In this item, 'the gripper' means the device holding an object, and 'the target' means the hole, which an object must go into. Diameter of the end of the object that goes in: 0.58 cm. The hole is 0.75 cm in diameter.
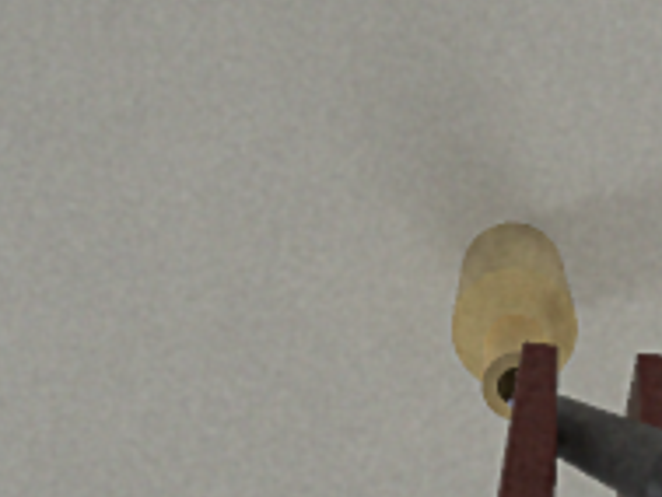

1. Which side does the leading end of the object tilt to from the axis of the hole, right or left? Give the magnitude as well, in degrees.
Left, 10°

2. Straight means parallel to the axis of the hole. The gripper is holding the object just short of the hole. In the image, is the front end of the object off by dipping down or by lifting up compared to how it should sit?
down

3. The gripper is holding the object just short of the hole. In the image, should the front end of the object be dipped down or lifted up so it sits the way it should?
up

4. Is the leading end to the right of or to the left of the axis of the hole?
Left

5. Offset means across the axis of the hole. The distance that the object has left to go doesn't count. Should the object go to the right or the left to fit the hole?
It should go to the right.

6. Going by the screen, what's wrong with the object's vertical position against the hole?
It's high

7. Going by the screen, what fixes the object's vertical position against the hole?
Bring it lower

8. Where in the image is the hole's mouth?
(516, 386)

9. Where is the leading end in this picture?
(511, 402)

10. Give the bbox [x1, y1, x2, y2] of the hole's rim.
[497, 366, 536, 405]

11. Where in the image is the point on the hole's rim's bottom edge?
(517, 405)

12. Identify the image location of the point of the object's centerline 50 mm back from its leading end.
(579, 434)

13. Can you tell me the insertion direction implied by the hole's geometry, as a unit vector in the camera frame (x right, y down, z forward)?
[-0.06, -0.12, 0.99]

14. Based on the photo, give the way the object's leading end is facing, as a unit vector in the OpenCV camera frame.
[-0.22, 0.08, 0.97]

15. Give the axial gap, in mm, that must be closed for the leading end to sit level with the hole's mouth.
29 mm

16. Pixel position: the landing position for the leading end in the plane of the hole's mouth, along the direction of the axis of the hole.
(510, 358)

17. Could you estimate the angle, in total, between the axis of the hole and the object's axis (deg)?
15°
